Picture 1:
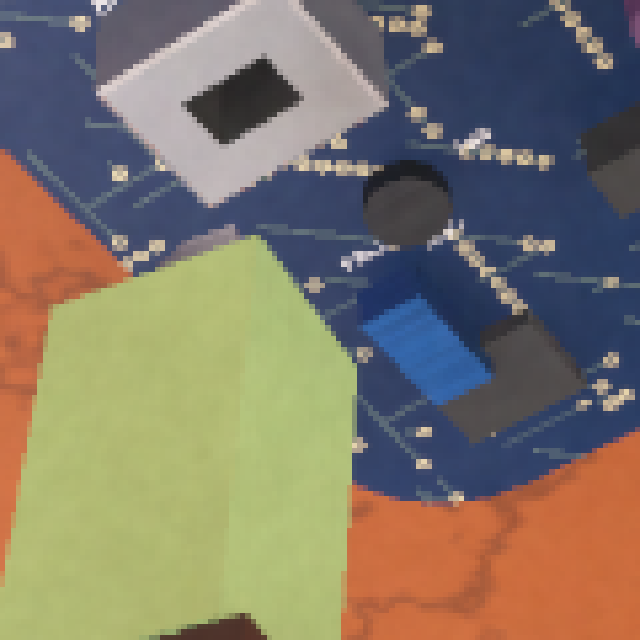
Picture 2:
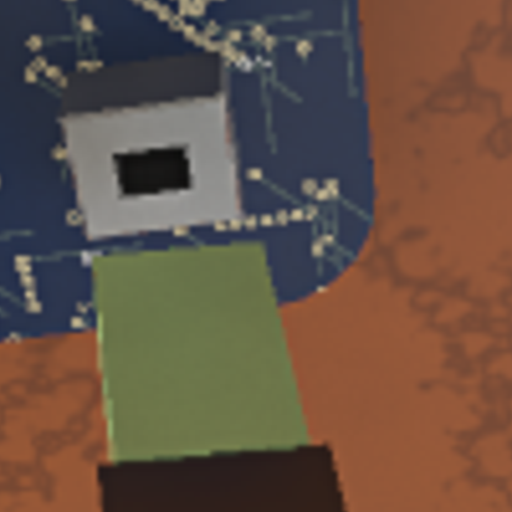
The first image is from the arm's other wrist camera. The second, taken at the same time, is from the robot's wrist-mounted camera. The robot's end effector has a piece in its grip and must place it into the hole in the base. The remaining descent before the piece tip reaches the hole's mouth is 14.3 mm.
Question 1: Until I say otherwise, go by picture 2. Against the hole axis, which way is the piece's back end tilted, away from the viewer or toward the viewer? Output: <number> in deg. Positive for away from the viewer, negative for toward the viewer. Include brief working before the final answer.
Tip at (171, 262)
30 mm back along its center line: (207, 472)
If it were straight, that would be at (166, 477)
The difference has a component of 4.8 px toward the viewer
At about 10.15 px/mm, that's 4.8 / 10.15 = 0.5 mm
Its back end leans asin(0.5 / 30) = 1° that way, so its tip points away from the viewer
Answer: -1
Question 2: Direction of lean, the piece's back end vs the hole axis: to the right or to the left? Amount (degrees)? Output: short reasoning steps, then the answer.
Tip at (171, 262)
30 mm back along its center line: (207, 472)
If it were straight, that would be at (166, 477)
The difference has a component of 41.2 px to the right
At about 12.94 px/mm, that's 41.2 / 12.94 = 3.2 mm
Its back end leans asin(3.2 / 30) = 6° that way, so its tip points to the left
Answer: right, 6 degrees
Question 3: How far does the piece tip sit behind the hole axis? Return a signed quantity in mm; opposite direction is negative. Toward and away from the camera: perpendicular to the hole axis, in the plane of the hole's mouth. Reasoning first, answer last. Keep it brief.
Picture 2: tip at (171, 262), hole at (153, 171)
Picture 1: tip at (216, 245), hole at (242, 102)
Let g be the gap along the axis, d the offset away from picture 2's camera, and s the offset to the right in picture 2
s ≈ 1.9 mm
In picture 2 it looks 7.6 mm out along the axis: 0.5 g + 0.87 d - 0.01 s = 7.6
In picture 1 it looks 8.9 mm out along the axis: 0.61 g - 0.73 d + 0.32 s = 8.9
Solving: g = 14.3 mm, d = 0.6 mm
Answer: 0.6
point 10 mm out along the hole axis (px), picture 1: (245, 196)
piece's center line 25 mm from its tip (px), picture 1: (179, 559)
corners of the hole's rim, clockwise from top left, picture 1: (181, 104), (264, 55), (304, 99), (222, 147)
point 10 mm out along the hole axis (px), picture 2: (150, 229)
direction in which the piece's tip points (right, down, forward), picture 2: [-0.11, -0.71, 0.69]
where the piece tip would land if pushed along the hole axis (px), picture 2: (172, 177)
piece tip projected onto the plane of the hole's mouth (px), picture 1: (214, 106)
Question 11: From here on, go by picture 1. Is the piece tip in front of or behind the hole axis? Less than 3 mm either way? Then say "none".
none
